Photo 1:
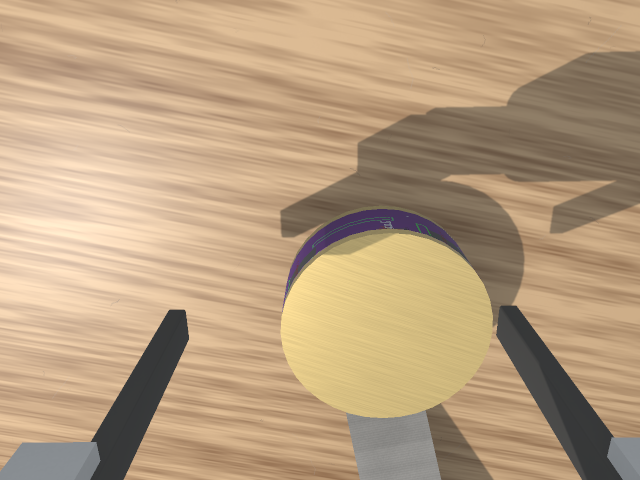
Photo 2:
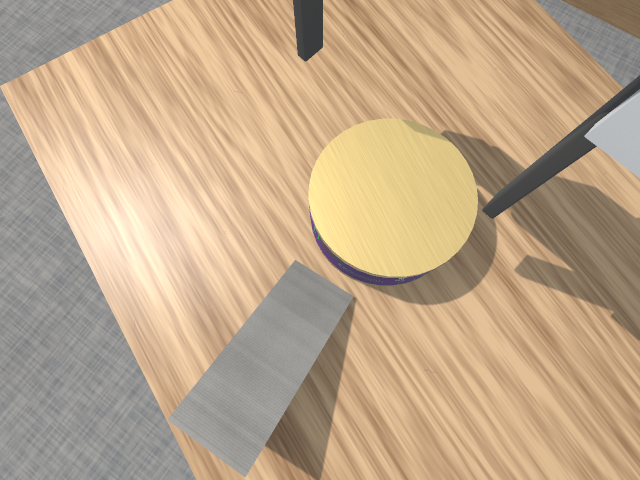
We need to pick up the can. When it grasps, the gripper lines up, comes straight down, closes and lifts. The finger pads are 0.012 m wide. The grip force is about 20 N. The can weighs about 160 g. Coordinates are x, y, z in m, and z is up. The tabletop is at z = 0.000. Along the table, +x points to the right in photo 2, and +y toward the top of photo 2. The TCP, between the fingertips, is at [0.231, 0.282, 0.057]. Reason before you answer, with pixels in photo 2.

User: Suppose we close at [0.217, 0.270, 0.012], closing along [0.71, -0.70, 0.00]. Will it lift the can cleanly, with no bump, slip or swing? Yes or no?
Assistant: Open fingertips: [293, 126] and [430, 249]
Their height above the table: 0.012 m
Way in: a finger hits the can at [459, 239].
Answer: No
